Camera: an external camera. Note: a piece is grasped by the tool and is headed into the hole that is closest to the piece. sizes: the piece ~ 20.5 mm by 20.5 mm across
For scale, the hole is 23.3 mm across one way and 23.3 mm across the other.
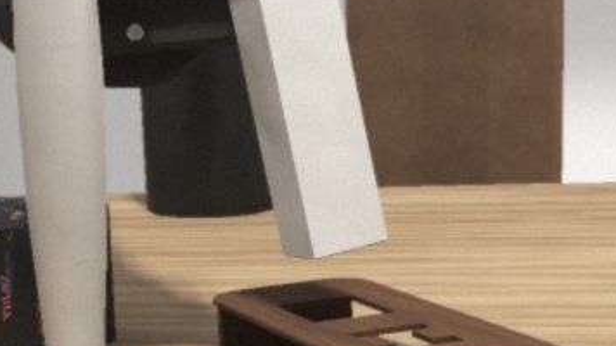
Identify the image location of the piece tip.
(334, 248)
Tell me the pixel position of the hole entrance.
(333, 308)
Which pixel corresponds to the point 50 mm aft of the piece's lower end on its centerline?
(295, 61)
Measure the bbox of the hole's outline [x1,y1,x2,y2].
[273, 295, 396, 322]
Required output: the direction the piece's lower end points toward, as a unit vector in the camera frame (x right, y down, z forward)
[0.23, 0.96, 0.12]
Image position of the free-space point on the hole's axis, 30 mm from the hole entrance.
(331, 196)
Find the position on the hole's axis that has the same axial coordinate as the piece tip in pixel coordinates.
(332, 249)
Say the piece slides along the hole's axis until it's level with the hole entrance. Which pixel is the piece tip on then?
(336, 307)
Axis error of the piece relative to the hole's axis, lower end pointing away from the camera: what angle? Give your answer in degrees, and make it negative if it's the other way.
-2.9
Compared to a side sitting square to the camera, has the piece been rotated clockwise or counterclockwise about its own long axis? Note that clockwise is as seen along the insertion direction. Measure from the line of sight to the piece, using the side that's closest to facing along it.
Counterclockwise
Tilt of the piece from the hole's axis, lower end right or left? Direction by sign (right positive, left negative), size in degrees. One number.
+10.2
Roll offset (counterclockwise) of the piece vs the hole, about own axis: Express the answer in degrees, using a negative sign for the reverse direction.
-2.4
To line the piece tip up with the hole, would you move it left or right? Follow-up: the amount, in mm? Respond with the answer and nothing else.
Left, 0.7 mm
